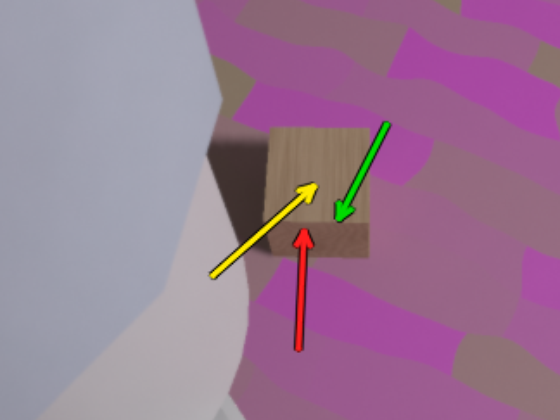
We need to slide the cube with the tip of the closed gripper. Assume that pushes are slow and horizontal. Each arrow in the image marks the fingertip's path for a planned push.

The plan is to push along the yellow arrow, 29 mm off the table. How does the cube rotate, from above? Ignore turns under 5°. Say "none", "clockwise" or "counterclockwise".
none
